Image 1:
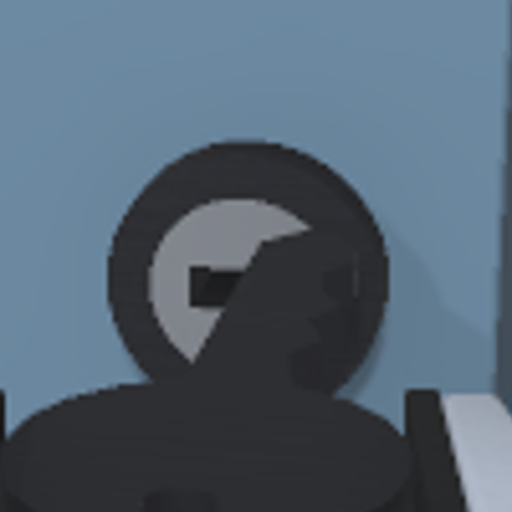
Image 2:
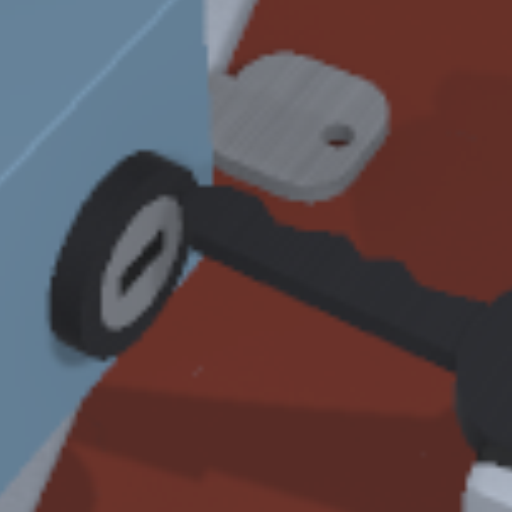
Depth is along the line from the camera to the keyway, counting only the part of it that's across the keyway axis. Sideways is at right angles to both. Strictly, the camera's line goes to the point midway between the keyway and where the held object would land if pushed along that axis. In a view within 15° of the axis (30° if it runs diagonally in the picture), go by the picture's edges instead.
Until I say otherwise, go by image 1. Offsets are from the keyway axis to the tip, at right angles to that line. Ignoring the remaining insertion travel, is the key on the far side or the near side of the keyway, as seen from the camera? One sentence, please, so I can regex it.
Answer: It is on the near side.
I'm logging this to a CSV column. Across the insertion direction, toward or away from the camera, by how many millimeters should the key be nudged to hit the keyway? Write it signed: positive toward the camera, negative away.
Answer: -5.7
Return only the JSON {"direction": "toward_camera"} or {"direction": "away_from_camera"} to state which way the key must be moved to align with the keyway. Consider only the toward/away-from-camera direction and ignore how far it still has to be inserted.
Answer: {"direction": "away_from_camera"}
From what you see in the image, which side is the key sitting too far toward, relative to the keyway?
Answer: The right
